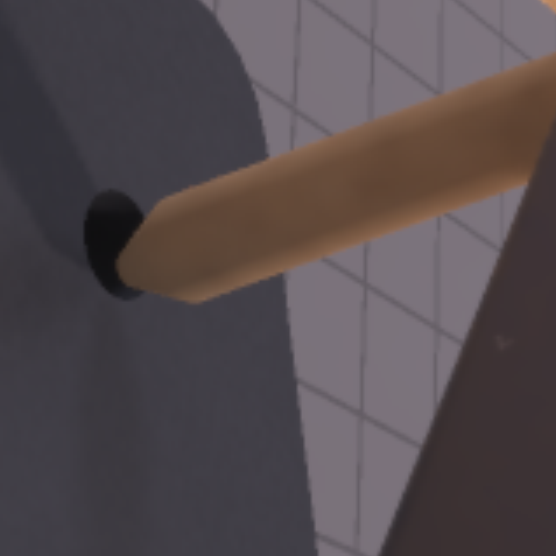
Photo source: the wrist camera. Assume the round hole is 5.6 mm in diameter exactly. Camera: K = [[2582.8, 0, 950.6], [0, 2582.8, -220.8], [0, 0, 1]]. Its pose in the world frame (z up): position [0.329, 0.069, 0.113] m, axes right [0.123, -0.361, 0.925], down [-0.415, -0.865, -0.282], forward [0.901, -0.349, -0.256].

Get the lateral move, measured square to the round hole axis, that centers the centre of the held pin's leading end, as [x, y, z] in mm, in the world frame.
[2.1, 0.4, 0.0]
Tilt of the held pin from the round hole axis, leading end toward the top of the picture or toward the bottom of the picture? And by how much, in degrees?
Down, 4°
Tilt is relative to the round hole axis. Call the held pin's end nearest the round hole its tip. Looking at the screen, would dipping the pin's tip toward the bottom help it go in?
No
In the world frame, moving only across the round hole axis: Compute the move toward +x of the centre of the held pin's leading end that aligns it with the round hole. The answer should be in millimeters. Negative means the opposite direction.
2.1
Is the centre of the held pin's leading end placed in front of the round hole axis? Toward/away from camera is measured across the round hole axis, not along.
Yes
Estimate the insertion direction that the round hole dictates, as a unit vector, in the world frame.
[0.00, 0.00, -1.00]
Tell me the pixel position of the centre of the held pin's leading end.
[129, 269]
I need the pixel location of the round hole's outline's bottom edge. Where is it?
[132, 299]
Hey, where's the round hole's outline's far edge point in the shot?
[151, 236]
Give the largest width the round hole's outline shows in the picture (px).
112 px
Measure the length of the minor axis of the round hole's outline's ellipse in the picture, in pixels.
67 px
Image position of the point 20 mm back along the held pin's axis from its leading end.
[478, 141]
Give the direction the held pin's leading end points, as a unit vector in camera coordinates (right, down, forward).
[-0.91, 0.35, 0.24]
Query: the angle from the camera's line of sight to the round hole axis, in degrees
55°
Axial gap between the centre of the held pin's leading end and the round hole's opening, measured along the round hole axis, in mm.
1.3 mm
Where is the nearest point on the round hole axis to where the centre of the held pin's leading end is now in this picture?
[142, 238]
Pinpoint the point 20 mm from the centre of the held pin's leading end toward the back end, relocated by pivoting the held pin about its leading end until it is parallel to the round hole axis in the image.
[484, 171]
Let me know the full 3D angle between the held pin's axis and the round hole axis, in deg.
4°
